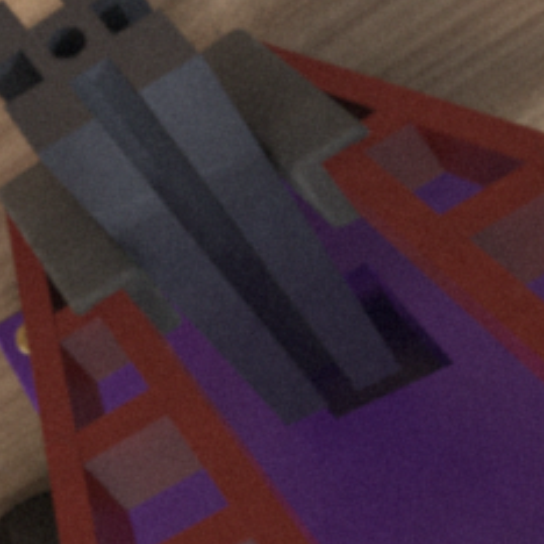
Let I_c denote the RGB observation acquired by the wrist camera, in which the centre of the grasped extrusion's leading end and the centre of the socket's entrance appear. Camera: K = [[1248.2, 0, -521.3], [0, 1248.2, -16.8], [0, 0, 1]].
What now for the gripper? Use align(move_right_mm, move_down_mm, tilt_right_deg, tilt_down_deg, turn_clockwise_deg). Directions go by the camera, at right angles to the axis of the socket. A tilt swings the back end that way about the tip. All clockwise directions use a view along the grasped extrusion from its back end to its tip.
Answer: align(5.1, -1.9, 0, 0, 1)
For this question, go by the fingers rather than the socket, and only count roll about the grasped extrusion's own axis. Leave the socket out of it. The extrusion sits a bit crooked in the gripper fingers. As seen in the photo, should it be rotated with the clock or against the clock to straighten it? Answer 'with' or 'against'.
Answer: against
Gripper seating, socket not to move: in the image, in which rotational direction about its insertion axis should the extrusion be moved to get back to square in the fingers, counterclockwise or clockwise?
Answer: Counterclockwise
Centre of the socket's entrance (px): (351, 339)
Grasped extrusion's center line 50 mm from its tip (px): (195, 208)
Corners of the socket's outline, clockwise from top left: (258, 318), (367, 262), (454, 363), (335, 419)
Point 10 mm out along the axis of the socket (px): (335, 316)
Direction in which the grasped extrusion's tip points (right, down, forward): [0.63, 0.47, 0.61]
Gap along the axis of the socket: 0.72 cm
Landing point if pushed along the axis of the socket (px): (315, 362)
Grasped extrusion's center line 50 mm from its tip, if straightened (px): (195, 208)
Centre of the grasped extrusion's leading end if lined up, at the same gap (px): (340, 322)
